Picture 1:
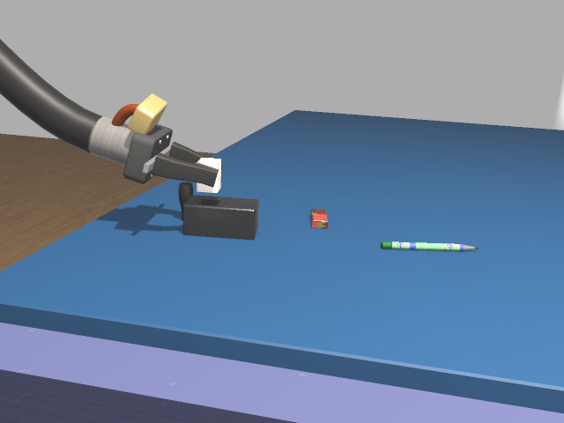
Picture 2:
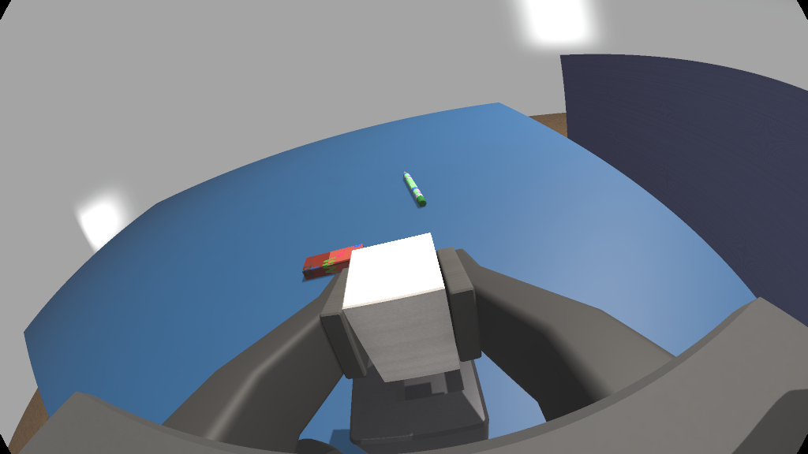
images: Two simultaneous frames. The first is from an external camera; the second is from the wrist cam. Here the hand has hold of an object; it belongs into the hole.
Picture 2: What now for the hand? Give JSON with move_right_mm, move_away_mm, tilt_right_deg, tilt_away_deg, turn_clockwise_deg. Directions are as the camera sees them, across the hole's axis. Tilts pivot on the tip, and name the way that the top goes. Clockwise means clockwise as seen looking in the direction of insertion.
{"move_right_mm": -0.1, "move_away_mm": 0.4, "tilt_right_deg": 0, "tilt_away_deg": 0, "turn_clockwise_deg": 0}
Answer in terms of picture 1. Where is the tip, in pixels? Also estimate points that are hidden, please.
(209, 190)
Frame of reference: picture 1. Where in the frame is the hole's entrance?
(209, 202)
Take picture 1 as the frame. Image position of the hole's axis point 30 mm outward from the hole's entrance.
(209, 179)
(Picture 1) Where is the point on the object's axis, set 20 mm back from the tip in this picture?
(209, 174)
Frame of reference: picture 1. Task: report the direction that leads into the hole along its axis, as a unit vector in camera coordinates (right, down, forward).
[-0.05, 0.96, 0.28]
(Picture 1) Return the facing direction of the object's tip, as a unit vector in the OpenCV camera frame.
[-0.05, 0.96, 0.28]
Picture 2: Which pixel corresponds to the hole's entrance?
(426, 368)
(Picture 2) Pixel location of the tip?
(418, 347)
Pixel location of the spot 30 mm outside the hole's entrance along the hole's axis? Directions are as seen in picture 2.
(410, 324)
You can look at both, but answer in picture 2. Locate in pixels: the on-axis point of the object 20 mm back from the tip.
(406, 312)
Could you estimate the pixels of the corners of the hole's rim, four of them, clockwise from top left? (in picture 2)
(393, 348), (452, 337), (464, 389), (395, 401)
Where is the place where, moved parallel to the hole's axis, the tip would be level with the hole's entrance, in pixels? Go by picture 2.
(426, 369)
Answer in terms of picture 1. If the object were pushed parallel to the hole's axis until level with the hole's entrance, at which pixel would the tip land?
(208, 202)
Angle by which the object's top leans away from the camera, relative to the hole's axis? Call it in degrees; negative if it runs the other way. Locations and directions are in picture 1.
0.0
